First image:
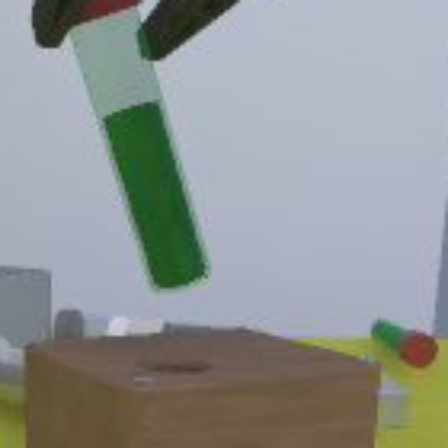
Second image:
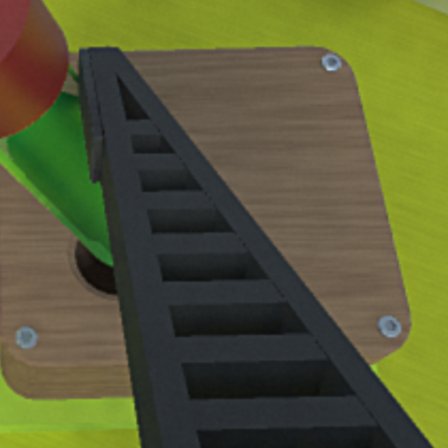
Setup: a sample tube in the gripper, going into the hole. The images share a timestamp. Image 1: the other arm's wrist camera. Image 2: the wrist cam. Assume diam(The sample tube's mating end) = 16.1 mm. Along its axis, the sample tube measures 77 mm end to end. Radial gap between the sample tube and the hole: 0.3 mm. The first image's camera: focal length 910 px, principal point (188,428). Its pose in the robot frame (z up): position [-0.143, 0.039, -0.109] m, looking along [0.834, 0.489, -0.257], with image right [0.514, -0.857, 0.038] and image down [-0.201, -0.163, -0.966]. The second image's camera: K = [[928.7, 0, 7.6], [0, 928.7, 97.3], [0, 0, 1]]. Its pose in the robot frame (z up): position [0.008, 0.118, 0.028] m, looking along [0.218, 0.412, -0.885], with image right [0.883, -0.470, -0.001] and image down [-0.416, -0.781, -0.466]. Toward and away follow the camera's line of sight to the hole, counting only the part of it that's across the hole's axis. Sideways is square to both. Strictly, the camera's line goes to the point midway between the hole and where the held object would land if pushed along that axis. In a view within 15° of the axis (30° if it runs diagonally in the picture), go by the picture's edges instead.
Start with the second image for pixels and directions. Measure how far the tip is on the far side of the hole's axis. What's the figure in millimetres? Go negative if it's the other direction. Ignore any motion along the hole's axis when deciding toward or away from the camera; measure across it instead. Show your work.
The second image: tip at (128,226), hole at (116,252)
The first image: tip at (181,281), hole at (174,365)
Let g be the gap along the axis, d the offset away from the second image's camera, and s the offset to the right in the second image
s ≈ 0.7 mm
In the second image it looks 5.3 mm out along the axis: 0.33 g + 0.94 d = 5.3
In the first image it looks 21.2 mm out along the axis: 0.98 g + 0.19 d + 0.03 s = 21.2
Solving: g = 22.0 mm, d = -2.1 mm
Final answer: -2.1
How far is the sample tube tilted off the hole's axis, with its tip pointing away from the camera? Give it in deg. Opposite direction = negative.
8
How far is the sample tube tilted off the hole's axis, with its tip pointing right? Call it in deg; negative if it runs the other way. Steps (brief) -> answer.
Tip at (128,226)
50 mm back along its center line: (33,113)
If it were straight, that would be at (170,98)
The difference has a component of 125.9 px left
At about 7.35 px/mm, that's 125.9 / 7.35 = 17.1 mm
Its back end leans asin(17.1 / 50) = 20° that way, so its tip points right
Final answer: 20
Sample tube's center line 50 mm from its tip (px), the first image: (120,78)
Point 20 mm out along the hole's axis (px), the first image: (177,288)
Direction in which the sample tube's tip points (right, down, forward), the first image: [0.28, 0.86, 0.43]
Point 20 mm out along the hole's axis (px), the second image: (127,218)
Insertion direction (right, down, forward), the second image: [0.00, 0.47, 0.88]
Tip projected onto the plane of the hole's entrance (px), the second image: (116,263)
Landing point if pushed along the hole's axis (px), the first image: (178,366)
